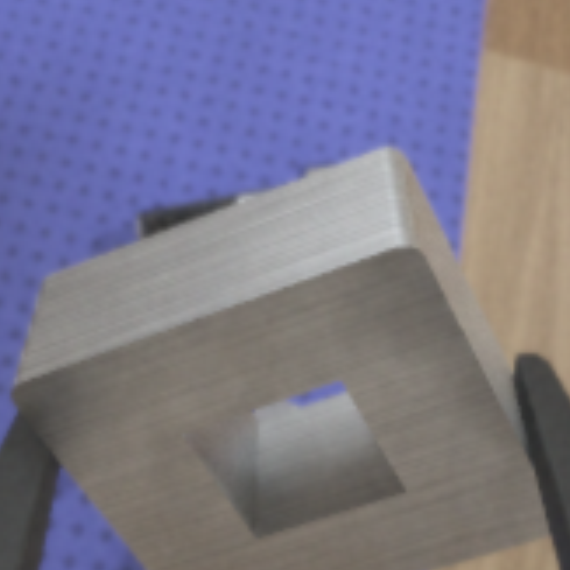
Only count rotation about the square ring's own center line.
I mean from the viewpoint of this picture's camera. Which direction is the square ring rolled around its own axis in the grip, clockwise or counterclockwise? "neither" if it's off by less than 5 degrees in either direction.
Counterclockwise
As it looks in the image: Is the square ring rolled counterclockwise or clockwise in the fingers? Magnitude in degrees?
Counterclockwise, 23.6 degrees
